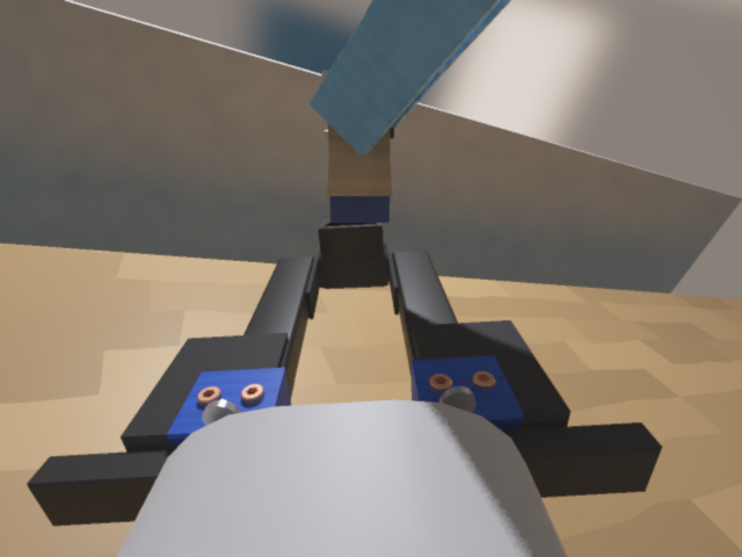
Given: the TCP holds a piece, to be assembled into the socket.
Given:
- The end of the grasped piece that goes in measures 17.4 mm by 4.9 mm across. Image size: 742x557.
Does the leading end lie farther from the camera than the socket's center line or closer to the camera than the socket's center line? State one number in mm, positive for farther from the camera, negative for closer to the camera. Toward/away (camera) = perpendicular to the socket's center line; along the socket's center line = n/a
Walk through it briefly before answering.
Leading end at [360, 220], socket at [350, 222]
Gap along the axis ≈ 6.1 mm
Pushed straight in, it lands at [361, 239]
Its miss has a component of 17.4 px closer to the camera
Scale that way ≈ 1.23 px/mm
Offset = 17.4 / 1.23 = 14.1 mm
Final answer: -14.1

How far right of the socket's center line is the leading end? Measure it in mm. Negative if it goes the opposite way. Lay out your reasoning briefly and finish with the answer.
Leading end at [360, 220], socket at [350, 222]
Gap along the axis ≈ 6.1 mm
Pushed straight in, it lands at [361, 239]
Its miss has a component of 9.4 px right
Scale that way ≈ 3.07 px/mm
Offset = 9.4 / 3.07 = 3.1 mm
Final answer: 3.1

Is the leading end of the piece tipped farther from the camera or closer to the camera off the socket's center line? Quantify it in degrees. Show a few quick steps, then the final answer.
Leading end at [360, 220]
10 mm back along its center line: [359, 187]
If it were straight, that would be at [357, 188]
The difference has a component of 1.1 px farther from the camera
At about 1.06 px/mm, that's 1.1 / 1.06 = 1.0 mm
Its tail end leans asin(1.0 / 10) = 6° that way, so its leading end points closer to the camera
Final answer: 6° closer

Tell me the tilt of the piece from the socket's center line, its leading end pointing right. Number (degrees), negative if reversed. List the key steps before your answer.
Leading end at [360, 220]
10 mm back along its center line: [359, 187]
If it were straight, that would be at [357, 188]
The difference has a component of 2.0 px right
At about 3.44 px/mm, that's 2.0 / 3.44 = 0.6 mm
Its tail end leans asin(0.6 / 10) = 3° that way, so its leading end points left
Final answer: -3
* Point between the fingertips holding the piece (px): [354, 120]
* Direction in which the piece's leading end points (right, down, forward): [0.00, 0.91, 0.42]
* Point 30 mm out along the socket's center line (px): [343, 129]
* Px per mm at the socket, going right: 2.9
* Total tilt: 7°
